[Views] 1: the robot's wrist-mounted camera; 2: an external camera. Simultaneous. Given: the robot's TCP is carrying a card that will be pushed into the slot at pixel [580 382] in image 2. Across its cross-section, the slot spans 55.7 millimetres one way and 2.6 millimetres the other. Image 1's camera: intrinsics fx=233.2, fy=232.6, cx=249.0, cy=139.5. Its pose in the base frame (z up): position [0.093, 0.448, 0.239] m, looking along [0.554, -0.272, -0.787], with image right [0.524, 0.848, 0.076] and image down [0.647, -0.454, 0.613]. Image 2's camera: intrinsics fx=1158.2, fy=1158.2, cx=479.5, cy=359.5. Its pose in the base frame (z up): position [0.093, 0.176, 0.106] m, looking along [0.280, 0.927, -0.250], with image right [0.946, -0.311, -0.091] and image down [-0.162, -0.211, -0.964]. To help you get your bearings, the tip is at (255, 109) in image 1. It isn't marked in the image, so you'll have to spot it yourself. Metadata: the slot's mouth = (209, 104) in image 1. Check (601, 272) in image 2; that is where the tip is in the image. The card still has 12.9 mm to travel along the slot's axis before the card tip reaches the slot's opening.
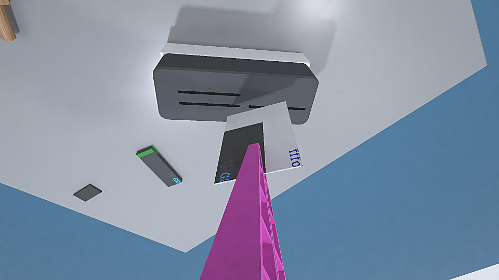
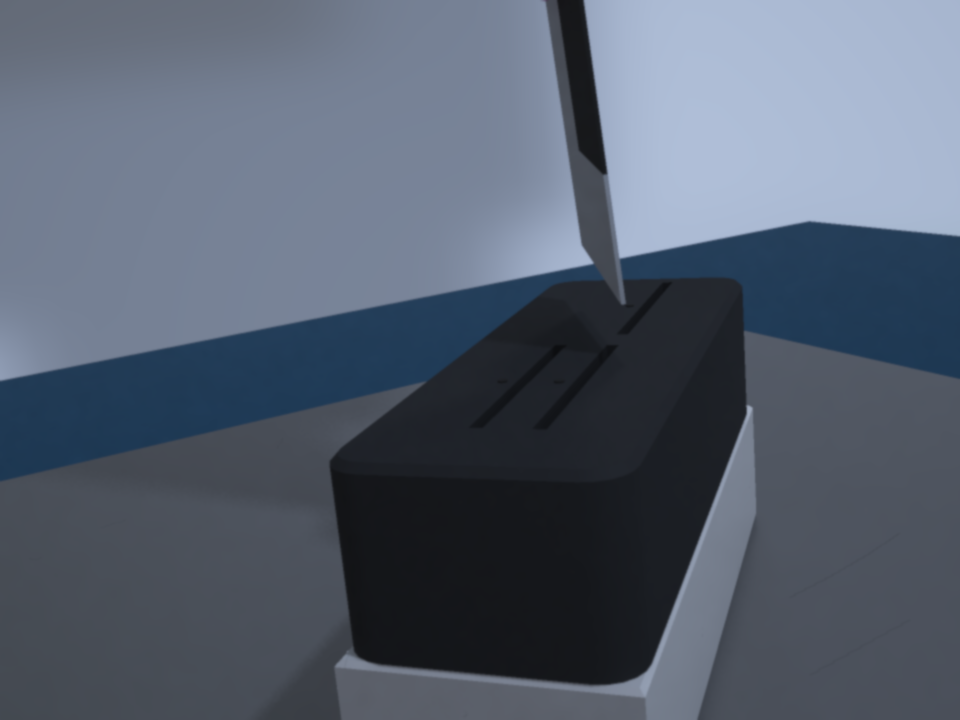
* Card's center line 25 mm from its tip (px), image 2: (585, 160)
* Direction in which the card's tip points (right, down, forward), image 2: [0.17, 0.93, 0.32]
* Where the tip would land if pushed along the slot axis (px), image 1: (254, 102)
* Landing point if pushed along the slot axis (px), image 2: (605, 329)
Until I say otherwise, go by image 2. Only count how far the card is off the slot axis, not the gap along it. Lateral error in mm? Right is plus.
5.8 mm
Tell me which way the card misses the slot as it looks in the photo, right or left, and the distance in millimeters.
Right, 5.8 millimeters
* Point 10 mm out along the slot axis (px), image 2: (576, 331)
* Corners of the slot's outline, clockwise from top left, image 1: (178, 101), (239, 104), (239, 107), (178, 104)
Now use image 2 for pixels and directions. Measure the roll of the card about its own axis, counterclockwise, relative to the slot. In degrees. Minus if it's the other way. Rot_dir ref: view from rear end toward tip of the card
22.2
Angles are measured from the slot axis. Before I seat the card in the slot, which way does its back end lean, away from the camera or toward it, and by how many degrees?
Toward the camera, by 4.7 degrees.
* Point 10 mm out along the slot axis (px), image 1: (208, 110)
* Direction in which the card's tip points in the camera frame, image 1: [0.02, -0.57, 0.82]
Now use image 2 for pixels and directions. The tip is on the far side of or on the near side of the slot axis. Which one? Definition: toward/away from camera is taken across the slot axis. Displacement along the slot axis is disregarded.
Far side
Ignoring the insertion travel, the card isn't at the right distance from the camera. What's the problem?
It's too far from the camera.
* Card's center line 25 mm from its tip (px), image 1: (256, 123)
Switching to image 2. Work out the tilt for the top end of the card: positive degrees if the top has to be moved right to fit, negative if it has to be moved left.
+4.3°
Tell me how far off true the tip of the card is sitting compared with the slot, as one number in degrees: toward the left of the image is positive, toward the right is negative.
-4.3°
